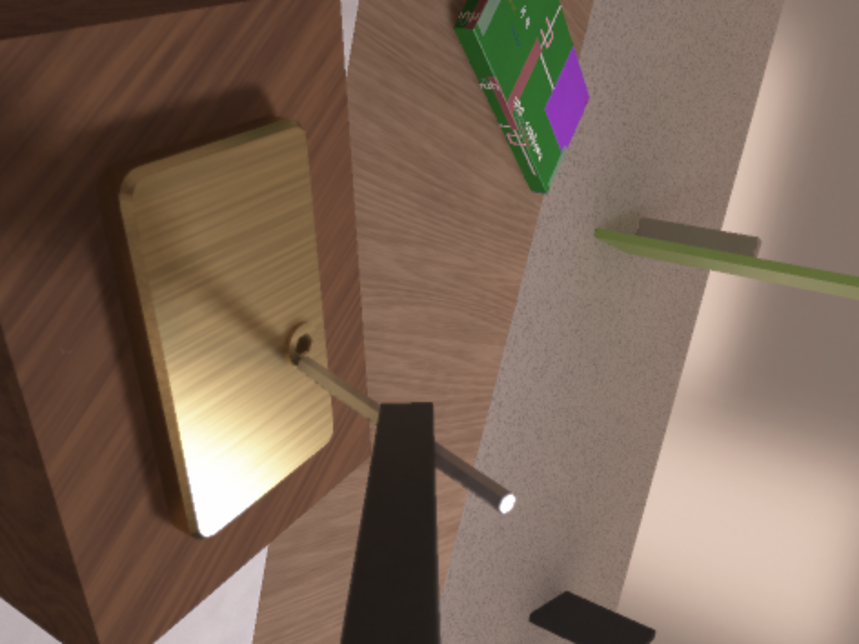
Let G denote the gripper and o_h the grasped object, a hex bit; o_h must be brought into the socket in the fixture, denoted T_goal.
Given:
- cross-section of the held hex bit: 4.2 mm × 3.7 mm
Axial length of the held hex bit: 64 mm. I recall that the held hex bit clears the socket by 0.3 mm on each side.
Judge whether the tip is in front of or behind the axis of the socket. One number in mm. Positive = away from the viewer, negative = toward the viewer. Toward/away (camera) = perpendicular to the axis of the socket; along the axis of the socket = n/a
+1.6
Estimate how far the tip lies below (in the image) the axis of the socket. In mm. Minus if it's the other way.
+4.1
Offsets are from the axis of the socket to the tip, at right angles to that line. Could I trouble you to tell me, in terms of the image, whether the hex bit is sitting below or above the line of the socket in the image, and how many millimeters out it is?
Below, 4.1 mm
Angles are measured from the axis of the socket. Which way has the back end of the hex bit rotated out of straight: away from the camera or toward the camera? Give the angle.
Toward the camera, 12°
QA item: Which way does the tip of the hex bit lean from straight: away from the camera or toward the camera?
The tip leans 12° away from the camera.
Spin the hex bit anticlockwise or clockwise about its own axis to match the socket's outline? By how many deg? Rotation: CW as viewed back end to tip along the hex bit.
Unclear from this view: somewhere between 29 degrees clockwise and 9 degrees anticlockwise. I'd look again from closer, or from another side.
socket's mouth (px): (303, 345)
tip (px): (304, 364)
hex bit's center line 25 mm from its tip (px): (370, 410)
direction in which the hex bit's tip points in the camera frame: [-0.63, -0.35, 0.69]
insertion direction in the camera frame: [-0.82, -0.24, 0.52]
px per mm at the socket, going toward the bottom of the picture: 4.4
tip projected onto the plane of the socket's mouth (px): (302, 363)
